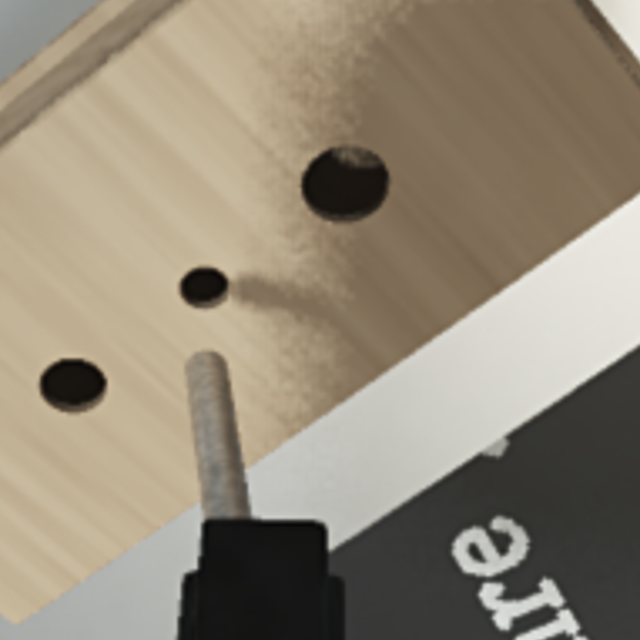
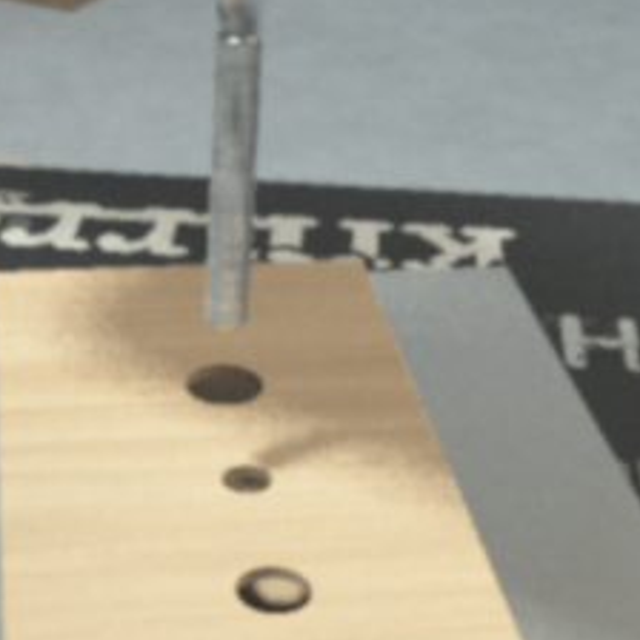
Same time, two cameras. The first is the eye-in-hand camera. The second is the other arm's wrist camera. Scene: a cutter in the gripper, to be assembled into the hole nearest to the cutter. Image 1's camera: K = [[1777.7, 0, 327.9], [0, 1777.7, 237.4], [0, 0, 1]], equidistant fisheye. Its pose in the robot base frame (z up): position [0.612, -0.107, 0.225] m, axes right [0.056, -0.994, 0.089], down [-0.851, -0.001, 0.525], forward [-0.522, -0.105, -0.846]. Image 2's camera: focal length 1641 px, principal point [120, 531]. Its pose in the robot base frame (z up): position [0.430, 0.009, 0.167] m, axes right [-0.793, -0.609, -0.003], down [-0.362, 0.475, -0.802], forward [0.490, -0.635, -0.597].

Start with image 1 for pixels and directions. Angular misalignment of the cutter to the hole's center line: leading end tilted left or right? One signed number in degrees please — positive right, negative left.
-3
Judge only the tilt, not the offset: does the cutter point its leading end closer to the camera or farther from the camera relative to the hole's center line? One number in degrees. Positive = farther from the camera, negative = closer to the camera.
1
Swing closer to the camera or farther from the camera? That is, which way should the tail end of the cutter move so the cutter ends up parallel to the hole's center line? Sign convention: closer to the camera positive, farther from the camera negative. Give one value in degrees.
-1
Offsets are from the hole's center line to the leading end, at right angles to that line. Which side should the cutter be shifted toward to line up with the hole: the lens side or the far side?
the far side
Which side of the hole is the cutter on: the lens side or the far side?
the lens side
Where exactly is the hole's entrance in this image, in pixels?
[204, 288]
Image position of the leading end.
[205, 365]
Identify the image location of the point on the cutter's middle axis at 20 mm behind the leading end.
[224, 493]
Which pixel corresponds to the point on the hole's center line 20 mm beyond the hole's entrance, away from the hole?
[210, 401]
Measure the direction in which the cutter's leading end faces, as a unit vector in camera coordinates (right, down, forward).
[-0.14, -0.50, 0.85]
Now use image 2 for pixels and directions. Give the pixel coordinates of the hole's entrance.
[246, 478]
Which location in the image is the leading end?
[226, 321]
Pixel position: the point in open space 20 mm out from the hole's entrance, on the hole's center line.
[255, 314]
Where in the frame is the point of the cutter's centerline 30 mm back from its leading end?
[240, 26]
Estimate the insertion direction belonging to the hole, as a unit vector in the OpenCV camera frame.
[0.00, 0.80, 0.60]
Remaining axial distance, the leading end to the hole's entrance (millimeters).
18.4 mm
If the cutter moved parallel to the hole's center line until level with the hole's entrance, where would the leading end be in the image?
[220, 470]
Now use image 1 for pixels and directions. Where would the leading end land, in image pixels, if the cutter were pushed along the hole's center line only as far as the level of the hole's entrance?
[200, 264]
